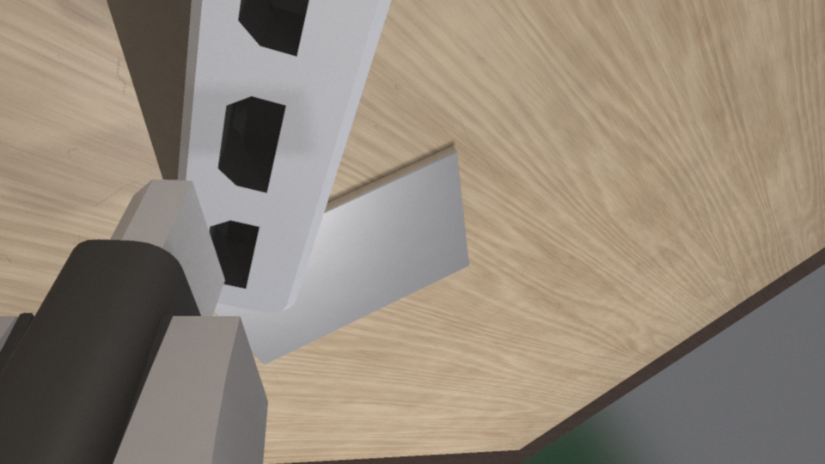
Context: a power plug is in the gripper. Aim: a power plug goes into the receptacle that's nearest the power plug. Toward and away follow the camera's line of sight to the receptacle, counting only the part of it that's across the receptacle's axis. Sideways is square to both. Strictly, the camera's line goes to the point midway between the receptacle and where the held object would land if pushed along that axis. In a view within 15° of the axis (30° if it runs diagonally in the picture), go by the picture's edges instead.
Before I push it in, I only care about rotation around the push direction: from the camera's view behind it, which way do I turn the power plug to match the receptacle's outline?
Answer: Clockwise
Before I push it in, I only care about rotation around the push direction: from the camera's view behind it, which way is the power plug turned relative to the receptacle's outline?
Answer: Counterclockwise
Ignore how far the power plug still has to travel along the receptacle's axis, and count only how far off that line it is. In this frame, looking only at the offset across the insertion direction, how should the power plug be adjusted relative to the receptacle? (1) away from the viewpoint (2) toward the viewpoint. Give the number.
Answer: 1
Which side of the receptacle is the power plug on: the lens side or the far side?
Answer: the lens side
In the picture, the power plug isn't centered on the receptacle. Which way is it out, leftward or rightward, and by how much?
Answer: Leftward, 4.7 mm
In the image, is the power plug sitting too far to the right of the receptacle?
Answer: No
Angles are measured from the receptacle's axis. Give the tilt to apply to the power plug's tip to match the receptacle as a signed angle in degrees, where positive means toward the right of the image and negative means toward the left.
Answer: -2°
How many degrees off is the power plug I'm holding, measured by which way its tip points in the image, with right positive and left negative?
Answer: 2°
